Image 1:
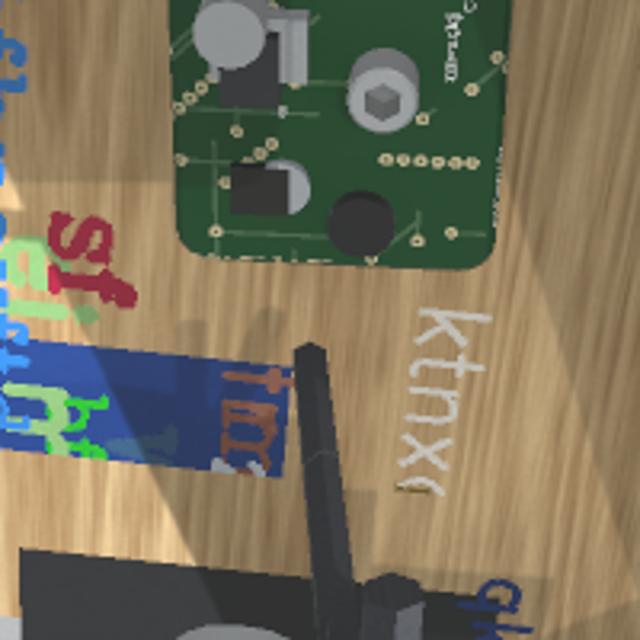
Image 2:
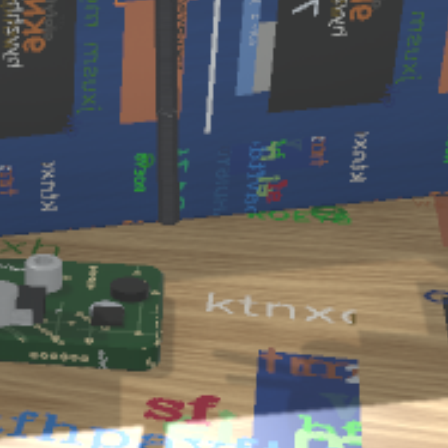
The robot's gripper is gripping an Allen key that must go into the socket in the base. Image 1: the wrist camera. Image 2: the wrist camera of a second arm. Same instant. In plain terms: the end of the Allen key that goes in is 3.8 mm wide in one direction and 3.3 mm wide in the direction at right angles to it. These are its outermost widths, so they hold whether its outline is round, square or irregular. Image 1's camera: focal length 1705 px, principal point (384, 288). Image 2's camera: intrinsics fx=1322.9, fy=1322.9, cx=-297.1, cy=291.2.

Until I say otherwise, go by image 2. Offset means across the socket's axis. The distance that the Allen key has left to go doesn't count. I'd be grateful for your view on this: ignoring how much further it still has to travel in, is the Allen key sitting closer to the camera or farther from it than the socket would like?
closer
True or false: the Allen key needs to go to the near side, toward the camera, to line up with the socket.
False
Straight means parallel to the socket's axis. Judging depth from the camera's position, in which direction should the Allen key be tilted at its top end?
Toward the camera's position
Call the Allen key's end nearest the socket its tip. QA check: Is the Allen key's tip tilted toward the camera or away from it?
The tip is tilted 7.6° toward the camera.
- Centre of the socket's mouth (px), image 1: (382, 102)
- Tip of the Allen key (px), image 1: (309, 356)
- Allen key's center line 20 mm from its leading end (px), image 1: (320, 462)
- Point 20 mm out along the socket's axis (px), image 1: (373, 195)
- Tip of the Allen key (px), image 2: (168, 223)
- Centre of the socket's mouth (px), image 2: (43, 260)
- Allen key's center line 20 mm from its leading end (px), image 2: (167, 118)
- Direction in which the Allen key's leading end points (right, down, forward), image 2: [0.12, 0.95, 0.30]
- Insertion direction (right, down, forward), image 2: [0.09, 0.89, 0.44]
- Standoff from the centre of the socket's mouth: 12.0 mm
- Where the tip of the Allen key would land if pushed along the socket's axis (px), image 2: (165, 280)
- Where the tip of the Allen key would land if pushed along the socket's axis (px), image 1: (317, 295)
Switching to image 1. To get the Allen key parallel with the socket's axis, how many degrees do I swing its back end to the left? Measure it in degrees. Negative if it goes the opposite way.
+7.0
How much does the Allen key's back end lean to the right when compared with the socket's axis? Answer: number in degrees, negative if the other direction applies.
+7.0
